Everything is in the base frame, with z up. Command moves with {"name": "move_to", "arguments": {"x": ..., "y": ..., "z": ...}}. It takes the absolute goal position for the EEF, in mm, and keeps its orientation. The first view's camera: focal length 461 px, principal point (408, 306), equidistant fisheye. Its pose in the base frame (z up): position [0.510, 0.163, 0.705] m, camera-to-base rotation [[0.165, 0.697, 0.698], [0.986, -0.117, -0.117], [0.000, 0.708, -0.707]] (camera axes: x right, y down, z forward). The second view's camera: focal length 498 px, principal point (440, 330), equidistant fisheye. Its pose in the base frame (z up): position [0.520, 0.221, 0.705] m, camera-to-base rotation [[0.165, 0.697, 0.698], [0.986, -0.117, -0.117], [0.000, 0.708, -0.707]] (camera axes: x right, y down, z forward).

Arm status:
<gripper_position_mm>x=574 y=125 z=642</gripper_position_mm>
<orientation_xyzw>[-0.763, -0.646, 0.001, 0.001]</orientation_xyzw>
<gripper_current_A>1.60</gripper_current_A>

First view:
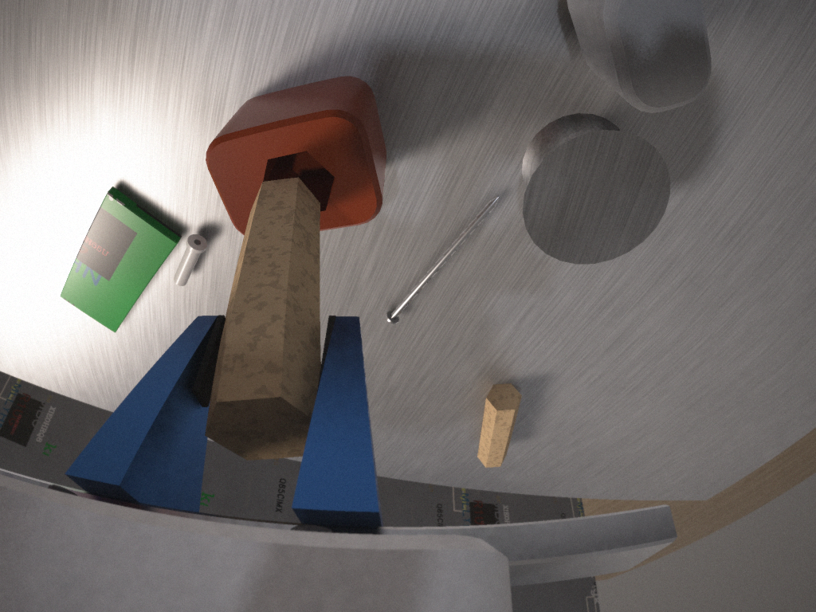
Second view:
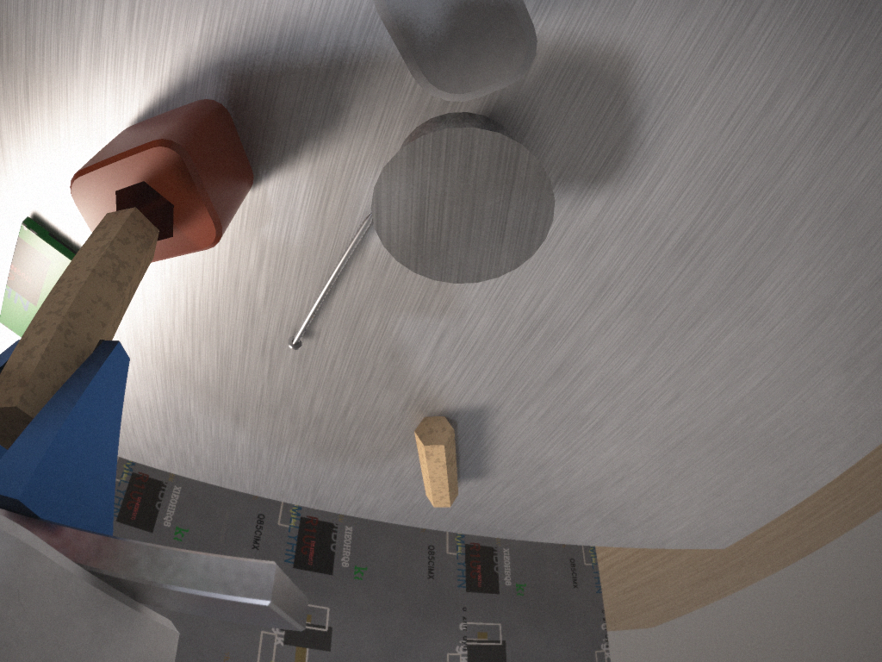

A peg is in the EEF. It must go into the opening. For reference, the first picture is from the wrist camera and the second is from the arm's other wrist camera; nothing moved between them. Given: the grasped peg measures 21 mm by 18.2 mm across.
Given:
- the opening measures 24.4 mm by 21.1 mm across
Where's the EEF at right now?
x=574 y=125 z=642
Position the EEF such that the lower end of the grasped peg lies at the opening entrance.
{"name": "move_to", "arguments": {"x": 571, "y": 128, "z": 635}}
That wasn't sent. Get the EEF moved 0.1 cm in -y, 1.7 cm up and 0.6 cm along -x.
{"name": "move_to", "arguments": {"x": 568, "y": 124, "z": 659}}
